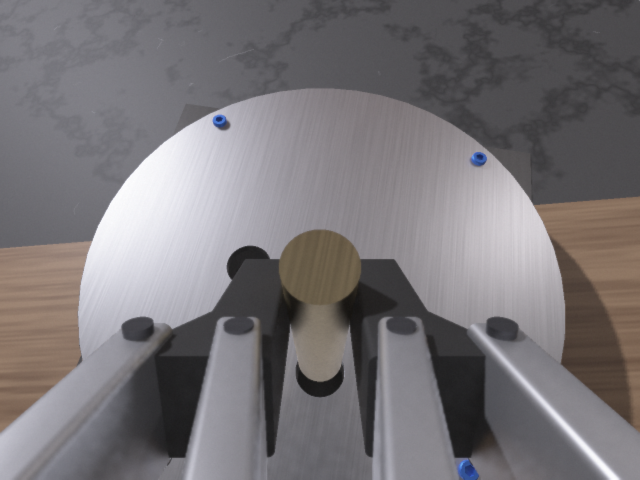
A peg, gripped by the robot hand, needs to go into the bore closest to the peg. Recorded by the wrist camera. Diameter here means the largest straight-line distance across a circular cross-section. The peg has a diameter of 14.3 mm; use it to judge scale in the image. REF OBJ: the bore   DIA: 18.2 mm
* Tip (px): (320, 358)
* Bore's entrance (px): (320, 371)
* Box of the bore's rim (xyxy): [295, 346, 344, 397]
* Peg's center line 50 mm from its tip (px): (320, 312)
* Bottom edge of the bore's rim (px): (320, 397)
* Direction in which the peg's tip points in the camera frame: [0.00, 0.45, 0.90]
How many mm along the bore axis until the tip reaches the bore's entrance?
Can't tell exactly when looking along the axis: about 16 to 34 mm. A look from the side would settle it.
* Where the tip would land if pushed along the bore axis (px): (320, 371)
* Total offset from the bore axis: 0.1 mm
